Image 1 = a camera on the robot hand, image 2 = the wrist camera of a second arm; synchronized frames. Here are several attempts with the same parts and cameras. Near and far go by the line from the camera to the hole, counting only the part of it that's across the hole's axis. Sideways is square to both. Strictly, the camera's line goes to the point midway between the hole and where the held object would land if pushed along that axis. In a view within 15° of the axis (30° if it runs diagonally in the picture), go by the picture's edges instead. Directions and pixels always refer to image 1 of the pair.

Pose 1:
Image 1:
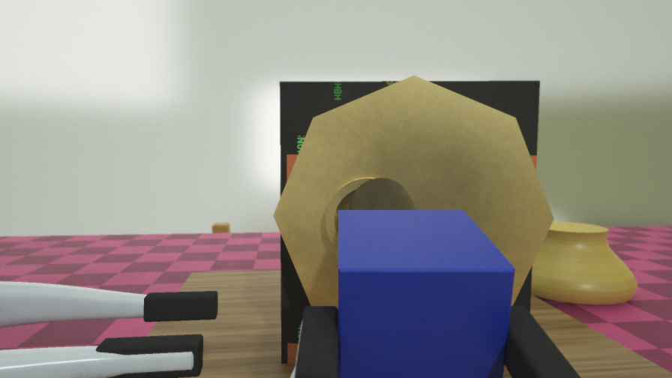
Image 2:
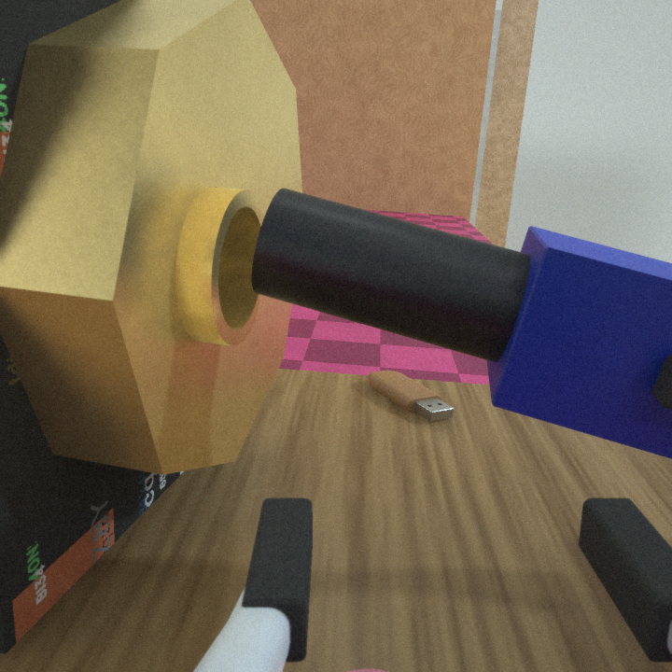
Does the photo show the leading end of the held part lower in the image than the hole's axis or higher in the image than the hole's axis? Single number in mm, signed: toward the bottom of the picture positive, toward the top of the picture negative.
-6
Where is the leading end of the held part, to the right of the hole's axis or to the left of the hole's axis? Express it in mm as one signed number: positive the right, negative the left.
5
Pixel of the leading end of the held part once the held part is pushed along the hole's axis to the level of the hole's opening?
(380, 206)
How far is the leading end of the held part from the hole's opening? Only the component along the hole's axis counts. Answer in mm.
5 mm

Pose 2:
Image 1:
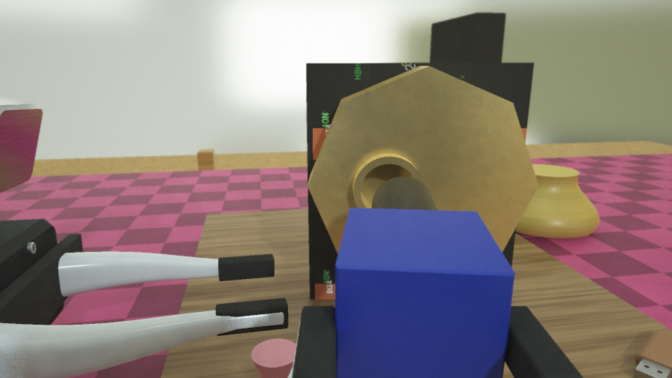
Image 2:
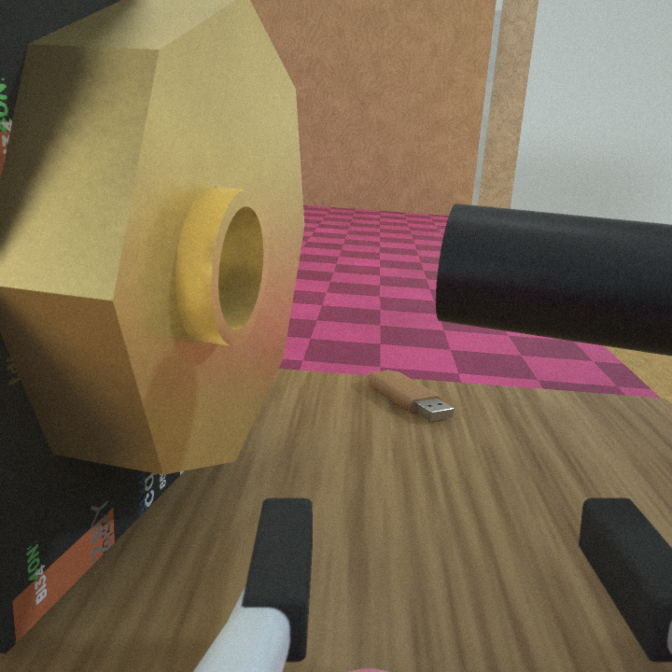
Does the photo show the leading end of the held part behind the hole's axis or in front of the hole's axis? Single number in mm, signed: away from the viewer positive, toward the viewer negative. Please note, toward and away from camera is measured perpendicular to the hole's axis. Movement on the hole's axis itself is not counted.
-6
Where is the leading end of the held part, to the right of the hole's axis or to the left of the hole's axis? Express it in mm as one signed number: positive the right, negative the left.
3
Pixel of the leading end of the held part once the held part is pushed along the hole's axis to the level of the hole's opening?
(390, 179)
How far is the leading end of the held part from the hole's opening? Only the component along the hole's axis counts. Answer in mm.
47 mm

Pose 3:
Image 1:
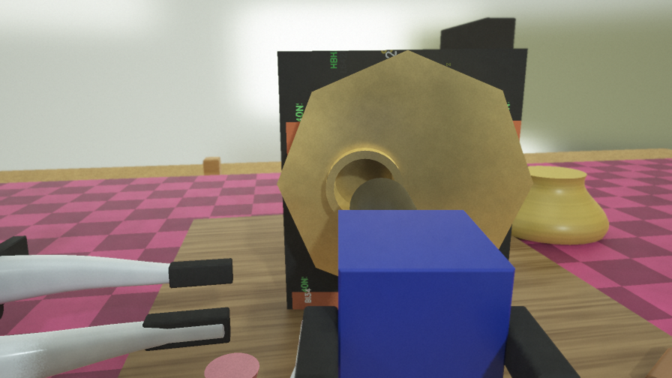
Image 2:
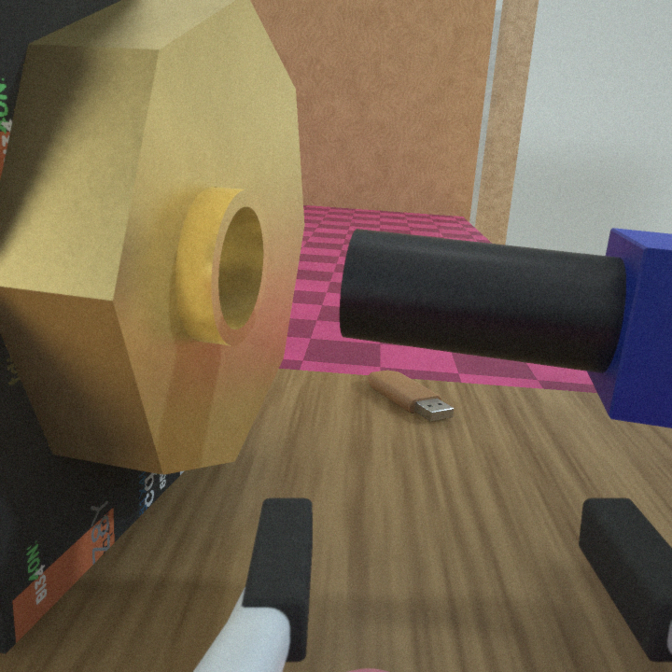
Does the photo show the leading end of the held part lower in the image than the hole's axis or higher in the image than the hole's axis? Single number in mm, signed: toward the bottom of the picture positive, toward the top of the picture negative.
2
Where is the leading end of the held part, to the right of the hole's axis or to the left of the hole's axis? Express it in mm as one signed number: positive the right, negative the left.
6
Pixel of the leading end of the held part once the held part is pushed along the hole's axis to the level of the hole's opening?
(377, 193)
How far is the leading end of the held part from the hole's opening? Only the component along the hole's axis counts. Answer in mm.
25 mm
